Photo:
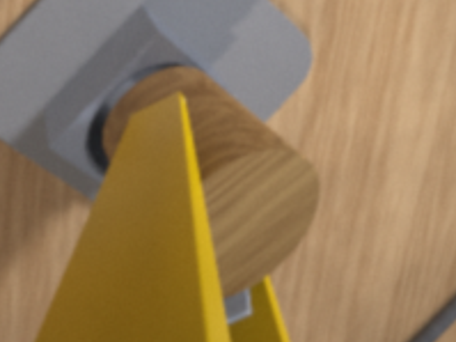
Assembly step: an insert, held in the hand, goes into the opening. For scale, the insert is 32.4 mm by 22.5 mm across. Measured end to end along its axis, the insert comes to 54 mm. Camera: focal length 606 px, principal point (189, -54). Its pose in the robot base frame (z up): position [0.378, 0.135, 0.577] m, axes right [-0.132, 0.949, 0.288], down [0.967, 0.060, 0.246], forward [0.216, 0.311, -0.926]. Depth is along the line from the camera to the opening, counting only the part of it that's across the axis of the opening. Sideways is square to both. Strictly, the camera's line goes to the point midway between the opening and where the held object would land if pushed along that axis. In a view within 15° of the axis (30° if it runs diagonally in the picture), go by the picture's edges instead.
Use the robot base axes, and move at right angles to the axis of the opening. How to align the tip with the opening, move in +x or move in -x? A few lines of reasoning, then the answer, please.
Move right ≈ -4.0 mm, along [-0.48, 0.88, 0.00]
Move away from the camera ≈ 2.0 mm, along [0.88, 0.48, 0.00]
x: -4.0 × -0.48 + 2.0 × 0.88 = 3.7 mm
Final answer: +x
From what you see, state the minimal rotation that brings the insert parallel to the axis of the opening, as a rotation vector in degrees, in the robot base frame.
[0, 10, 0]
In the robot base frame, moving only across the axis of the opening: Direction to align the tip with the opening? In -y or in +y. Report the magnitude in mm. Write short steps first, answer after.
Move right ≈ -4.0 mm, along [-0.48, 0.88, 0.00]
Move away from the camera ≈ 2.0 mm, along [0.88, 0.48, 0.00]
y: -4.0 × 0.88 + 2.0 × 0.48 = -2.6 mm
Final answer: -y, 2.6 mm
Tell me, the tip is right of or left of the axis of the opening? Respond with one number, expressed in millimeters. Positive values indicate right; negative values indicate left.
+4.0
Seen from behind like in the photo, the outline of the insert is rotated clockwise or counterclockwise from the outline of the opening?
clockwise
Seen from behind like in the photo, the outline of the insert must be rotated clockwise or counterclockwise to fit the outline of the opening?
counterclockwise
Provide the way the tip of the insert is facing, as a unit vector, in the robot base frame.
[0.17, 0.00, -0.99]
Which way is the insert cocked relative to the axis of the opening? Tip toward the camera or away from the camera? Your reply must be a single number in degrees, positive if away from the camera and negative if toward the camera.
+9
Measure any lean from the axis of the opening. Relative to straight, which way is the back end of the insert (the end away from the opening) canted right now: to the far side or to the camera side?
Camera side
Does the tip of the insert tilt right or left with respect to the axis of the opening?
Left
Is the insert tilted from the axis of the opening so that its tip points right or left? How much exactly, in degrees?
Left, 4°
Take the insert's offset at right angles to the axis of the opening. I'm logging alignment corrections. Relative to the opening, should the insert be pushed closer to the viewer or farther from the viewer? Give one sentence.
It should be pushed farther from the viewer.
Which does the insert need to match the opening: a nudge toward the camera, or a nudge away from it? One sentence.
It needs a nudge away from the camera.
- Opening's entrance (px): (145, 121)
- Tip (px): (160, 116)
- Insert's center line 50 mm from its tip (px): (232, 212)
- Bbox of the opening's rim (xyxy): [89, 66, 200, 175]
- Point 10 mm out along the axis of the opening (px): (154, 142)
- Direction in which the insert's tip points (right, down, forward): [-0.30, -0.08, 0.95]
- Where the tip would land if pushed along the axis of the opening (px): (156, 108)
